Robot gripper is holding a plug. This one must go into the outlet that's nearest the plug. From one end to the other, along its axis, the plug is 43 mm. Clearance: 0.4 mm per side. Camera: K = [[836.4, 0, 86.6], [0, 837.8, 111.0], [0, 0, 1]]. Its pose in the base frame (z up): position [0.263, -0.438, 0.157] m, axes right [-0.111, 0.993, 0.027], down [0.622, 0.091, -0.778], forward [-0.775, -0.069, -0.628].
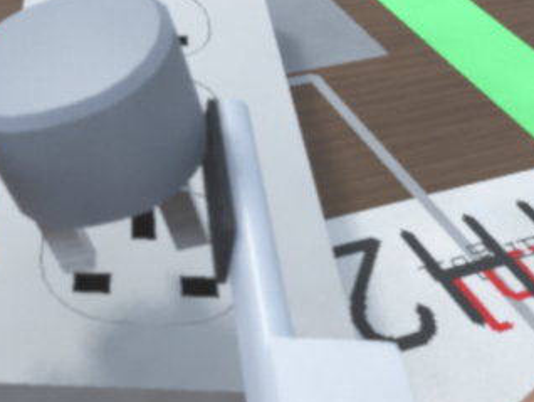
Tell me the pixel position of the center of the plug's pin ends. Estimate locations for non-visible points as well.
(135, 215)
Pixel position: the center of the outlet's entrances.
(144, 249)
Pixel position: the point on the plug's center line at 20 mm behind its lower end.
(102, 144)
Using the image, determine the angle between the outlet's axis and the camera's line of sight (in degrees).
42
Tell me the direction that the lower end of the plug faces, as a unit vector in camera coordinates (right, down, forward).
[0.33, 0.72, 0.61]
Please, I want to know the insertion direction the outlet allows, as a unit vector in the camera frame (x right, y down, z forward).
[-0.03, 0.78, 0.63]
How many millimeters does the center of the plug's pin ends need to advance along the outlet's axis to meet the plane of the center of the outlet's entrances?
15.6 mm
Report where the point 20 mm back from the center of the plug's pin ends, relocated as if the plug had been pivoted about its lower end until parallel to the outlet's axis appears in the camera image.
(142, 138)
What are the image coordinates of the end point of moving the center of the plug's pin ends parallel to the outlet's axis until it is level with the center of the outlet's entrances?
(130, 267)
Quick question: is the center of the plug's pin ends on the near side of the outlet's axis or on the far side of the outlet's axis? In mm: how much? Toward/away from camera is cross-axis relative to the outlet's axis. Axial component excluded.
5.5 mm to the near side
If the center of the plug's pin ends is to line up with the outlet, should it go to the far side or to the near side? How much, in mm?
5.5 mm to the far side
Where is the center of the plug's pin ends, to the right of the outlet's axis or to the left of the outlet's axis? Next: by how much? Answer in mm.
2.5 mm left
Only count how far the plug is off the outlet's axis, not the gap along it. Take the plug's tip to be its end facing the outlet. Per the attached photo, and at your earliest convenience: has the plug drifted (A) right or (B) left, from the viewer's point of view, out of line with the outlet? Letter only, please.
B
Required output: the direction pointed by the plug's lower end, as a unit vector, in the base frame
[-0.06, 0.35, -0.93]
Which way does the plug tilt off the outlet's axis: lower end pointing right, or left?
right
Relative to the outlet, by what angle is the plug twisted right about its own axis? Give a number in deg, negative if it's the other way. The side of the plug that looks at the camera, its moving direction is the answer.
0
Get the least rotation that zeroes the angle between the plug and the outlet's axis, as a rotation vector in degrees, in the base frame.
[-21, -4, 0]
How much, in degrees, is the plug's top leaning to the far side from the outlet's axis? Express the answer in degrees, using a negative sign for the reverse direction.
-4
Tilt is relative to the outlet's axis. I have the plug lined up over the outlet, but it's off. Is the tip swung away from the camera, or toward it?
Away from the camera.
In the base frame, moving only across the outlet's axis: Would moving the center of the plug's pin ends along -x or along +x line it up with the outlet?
-x
